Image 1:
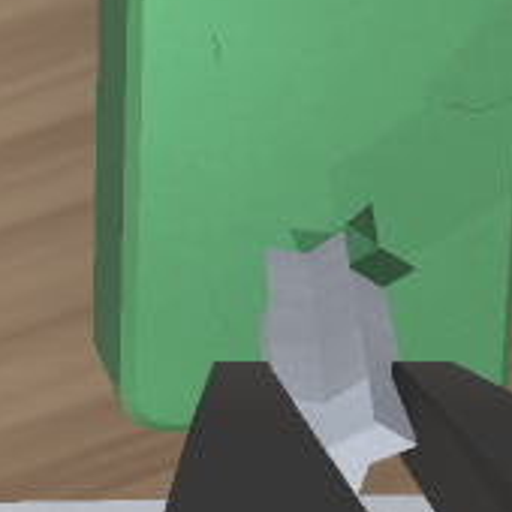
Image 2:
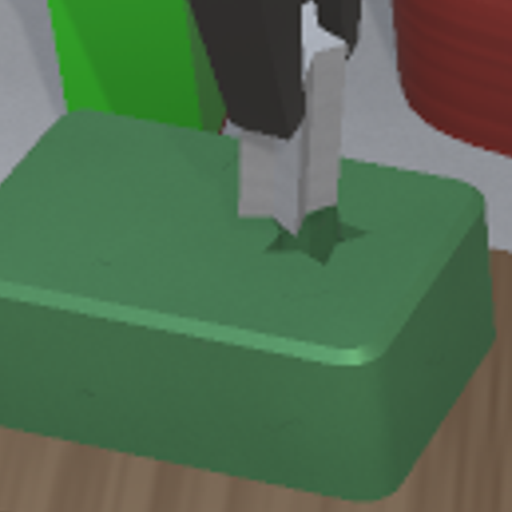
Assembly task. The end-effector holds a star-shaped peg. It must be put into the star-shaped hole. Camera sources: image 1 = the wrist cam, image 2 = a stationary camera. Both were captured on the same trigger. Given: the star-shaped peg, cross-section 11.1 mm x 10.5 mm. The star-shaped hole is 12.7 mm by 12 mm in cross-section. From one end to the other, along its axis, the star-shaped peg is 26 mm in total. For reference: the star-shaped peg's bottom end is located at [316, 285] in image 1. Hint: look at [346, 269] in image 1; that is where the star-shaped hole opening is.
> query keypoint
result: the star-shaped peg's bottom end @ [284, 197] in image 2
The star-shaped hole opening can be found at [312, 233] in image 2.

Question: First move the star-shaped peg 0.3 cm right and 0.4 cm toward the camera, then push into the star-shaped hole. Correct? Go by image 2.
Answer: Not yet. That move goes the wrong way. Swing the star-shaped peg's tail end 6° left and 16° away from the camera, pivoting on its leading end. Shift the star-shaped peg 0.3 cm right and 0.4 cm away from the camera. Then push it straight in.
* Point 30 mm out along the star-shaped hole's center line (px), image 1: [457, 359]
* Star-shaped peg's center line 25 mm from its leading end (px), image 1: [335, 436]
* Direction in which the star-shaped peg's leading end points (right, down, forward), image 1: [0.15, -0.42, 0.89]
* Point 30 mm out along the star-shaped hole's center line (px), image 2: [285, 1]
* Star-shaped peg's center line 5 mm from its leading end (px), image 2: [285, 167]
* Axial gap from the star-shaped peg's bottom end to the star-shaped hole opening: 0.8 cm
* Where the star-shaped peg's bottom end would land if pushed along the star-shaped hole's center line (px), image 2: [291, 255]
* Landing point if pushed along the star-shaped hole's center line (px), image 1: [294, 265]
